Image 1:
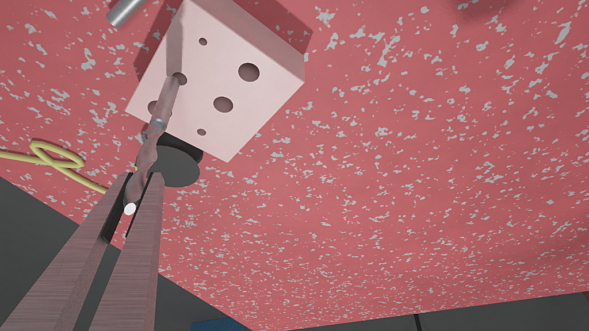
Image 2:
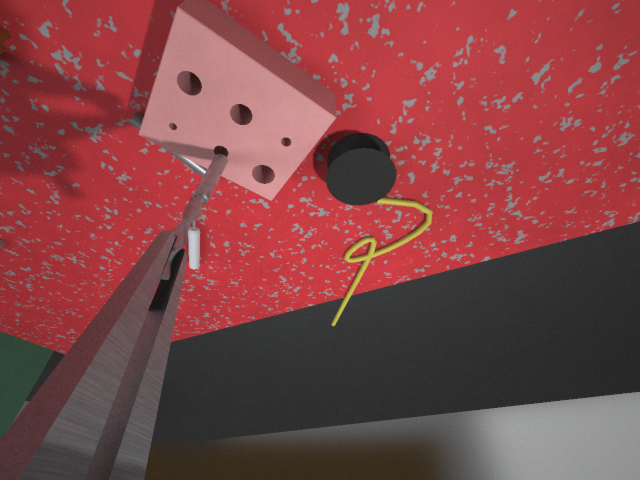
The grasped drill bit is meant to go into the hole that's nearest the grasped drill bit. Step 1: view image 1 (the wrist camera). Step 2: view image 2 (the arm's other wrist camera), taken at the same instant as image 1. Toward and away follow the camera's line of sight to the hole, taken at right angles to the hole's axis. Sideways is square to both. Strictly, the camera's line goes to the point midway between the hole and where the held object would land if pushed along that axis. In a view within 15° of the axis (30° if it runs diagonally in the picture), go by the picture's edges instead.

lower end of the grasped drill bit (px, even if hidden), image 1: [172, 81]
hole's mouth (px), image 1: [179, 78]
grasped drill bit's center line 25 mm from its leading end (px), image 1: [165, 104]
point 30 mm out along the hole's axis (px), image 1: [167, 108]
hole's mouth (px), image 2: [221, 152]
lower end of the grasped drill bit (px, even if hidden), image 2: [221, 159]
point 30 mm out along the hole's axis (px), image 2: [210, 180]
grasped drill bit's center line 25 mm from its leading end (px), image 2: [210, 180]
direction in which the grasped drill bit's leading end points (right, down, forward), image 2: [0.04, -0.69, 0.73]
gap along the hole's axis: 3 mm
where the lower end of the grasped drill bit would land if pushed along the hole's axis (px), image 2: [222, 156]
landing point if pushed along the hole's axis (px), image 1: [174, 78]
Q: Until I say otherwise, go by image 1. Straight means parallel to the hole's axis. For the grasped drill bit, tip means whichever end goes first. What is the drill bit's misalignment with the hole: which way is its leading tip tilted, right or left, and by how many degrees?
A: Left, 3 degrees
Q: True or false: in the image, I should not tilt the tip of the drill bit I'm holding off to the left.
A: True
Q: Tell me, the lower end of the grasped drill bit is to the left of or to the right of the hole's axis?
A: left
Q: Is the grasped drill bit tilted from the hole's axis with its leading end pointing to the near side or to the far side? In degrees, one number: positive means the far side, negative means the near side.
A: 4
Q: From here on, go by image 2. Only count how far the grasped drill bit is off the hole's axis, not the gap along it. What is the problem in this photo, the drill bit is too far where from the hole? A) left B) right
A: B
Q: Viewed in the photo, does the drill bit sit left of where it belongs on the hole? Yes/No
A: No
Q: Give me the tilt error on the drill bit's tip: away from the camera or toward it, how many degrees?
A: Away from the camera, 3°
